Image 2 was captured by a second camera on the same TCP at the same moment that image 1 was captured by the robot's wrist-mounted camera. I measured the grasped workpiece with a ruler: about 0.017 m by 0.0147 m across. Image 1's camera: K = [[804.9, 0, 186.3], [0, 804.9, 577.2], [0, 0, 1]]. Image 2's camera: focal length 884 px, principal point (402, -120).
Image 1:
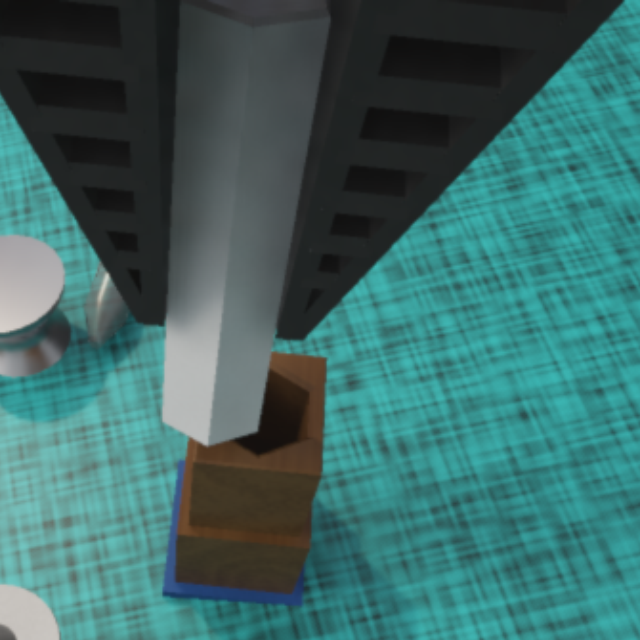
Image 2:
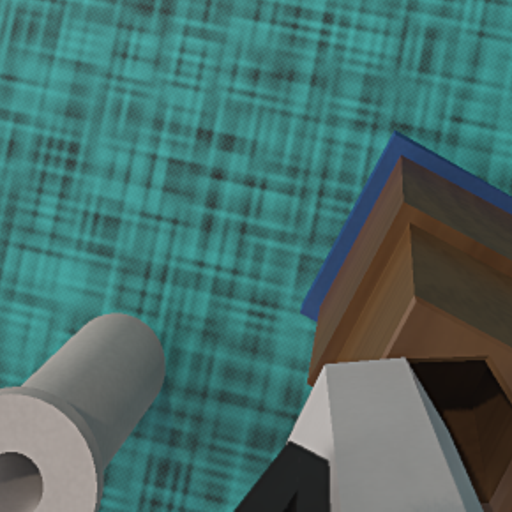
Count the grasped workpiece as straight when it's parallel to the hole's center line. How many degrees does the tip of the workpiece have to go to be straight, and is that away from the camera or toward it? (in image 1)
12.1°, away from the camera
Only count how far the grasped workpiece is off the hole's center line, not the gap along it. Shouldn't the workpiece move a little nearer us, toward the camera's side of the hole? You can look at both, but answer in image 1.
No
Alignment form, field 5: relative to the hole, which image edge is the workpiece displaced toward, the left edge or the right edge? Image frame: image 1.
Left edge
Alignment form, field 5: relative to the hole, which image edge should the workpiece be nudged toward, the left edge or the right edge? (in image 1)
Right edge
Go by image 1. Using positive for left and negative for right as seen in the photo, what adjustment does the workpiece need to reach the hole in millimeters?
-8 mm
